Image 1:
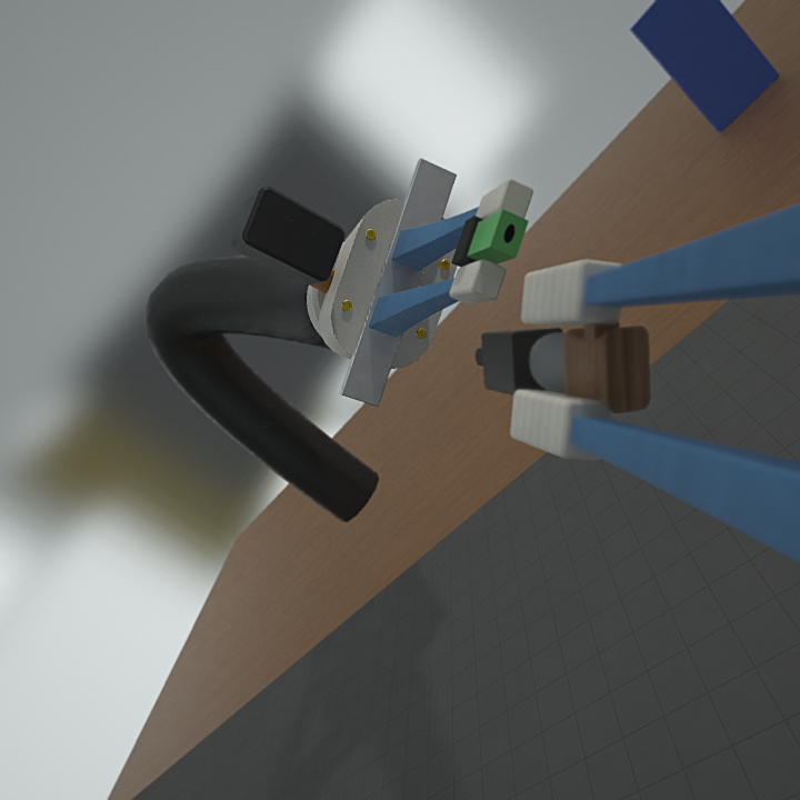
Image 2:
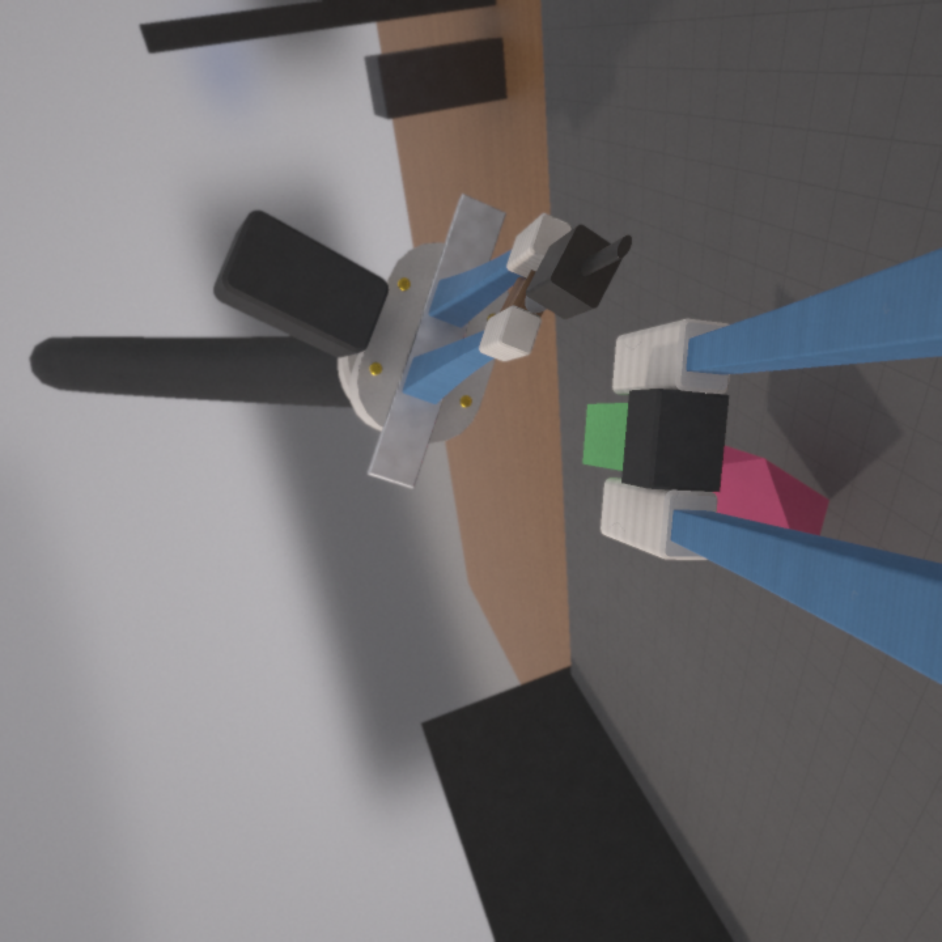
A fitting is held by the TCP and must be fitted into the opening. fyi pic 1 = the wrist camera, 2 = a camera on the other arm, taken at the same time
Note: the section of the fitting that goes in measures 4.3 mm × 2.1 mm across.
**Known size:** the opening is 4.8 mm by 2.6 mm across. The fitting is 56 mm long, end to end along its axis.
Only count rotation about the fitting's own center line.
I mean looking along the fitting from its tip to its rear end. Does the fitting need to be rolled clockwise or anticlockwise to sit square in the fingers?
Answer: anticlockwise

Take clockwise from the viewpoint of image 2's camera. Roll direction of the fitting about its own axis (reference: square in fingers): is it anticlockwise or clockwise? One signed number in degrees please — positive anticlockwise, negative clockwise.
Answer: -9
